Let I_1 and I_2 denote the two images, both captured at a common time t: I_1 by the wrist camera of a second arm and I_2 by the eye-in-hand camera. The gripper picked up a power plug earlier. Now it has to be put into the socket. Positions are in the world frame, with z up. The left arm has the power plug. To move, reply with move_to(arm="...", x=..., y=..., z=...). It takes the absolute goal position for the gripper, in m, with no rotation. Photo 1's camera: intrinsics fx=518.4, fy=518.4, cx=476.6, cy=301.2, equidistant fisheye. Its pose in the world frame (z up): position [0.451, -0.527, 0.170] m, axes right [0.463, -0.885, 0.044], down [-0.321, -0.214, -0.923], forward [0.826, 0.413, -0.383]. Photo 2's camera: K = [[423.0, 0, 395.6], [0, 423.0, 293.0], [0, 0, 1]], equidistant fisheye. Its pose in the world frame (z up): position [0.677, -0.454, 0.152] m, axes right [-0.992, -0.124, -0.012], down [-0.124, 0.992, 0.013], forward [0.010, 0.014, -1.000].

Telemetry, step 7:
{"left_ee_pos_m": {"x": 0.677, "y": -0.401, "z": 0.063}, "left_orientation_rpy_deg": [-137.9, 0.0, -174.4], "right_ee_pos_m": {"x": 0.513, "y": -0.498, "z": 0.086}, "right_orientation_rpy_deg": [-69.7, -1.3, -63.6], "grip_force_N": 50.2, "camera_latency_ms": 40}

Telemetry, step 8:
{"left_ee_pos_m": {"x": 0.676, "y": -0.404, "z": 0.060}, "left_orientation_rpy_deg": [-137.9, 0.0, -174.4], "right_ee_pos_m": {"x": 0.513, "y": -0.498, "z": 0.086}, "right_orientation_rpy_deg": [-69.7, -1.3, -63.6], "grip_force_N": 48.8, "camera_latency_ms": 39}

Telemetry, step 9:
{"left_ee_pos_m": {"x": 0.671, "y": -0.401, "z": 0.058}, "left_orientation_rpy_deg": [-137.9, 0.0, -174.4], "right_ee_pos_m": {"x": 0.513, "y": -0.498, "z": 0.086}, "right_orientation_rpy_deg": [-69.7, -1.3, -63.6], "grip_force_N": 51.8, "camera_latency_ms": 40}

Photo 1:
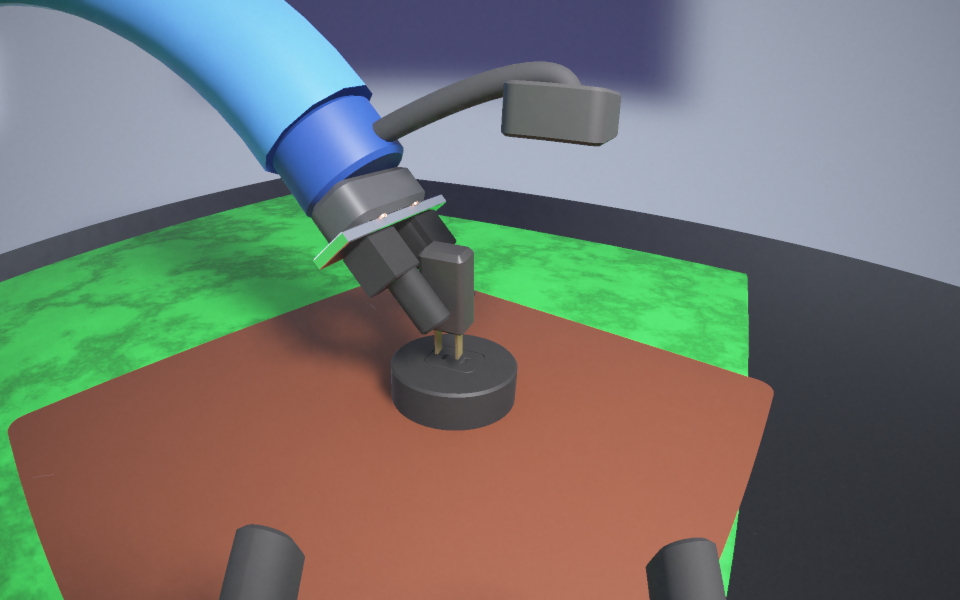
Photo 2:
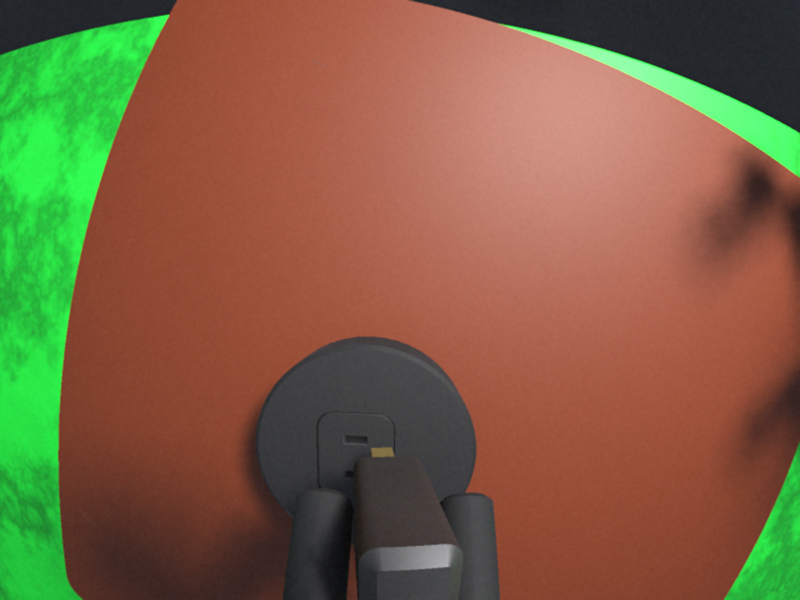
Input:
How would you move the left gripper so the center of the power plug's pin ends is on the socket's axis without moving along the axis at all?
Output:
move_to(arm="left", x=0.680, y=-0.400, z=0.058)
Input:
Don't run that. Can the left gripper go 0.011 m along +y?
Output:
move_to(arm="left", x=0.671, y=-0.390, z=0.058)
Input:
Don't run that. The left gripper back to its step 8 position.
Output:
move_to(arm="left", x=0.676, y=-0.404, z=0.060)
